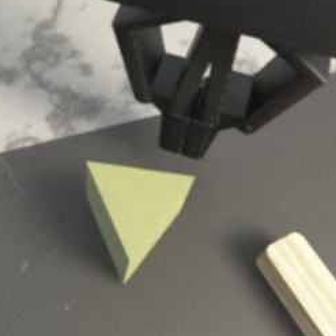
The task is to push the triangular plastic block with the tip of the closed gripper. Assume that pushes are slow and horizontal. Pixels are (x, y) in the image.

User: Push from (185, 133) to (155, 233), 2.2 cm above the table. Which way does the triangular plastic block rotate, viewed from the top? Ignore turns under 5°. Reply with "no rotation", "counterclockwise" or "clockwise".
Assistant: clockwise

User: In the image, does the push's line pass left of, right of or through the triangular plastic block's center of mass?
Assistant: Right of it

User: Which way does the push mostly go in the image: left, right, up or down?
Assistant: down
